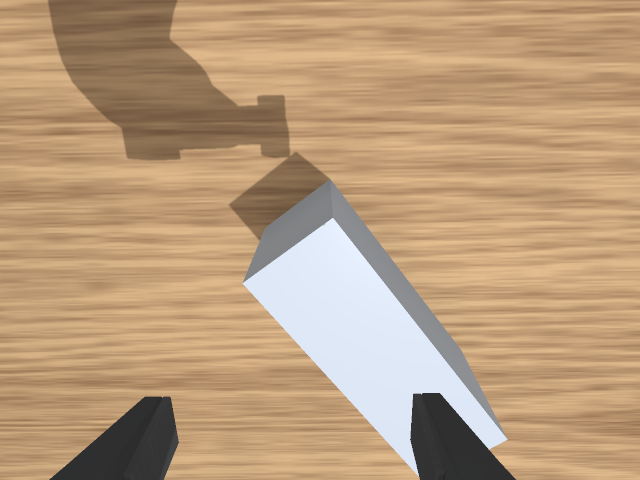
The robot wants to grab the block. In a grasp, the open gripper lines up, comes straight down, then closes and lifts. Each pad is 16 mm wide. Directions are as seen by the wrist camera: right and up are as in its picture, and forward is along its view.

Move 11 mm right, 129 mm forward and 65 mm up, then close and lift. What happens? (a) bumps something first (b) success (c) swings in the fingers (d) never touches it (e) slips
e

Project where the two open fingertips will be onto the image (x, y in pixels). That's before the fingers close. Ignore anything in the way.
(271, 211) and (381, 208)

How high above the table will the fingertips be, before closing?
67 mm

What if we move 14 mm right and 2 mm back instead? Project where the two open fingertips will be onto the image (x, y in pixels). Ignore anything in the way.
(225, 424) and (466, 421)

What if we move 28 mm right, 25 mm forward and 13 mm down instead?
(287, 426) and (480, 423)

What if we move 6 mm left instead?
(153, 419) and (389, 416)
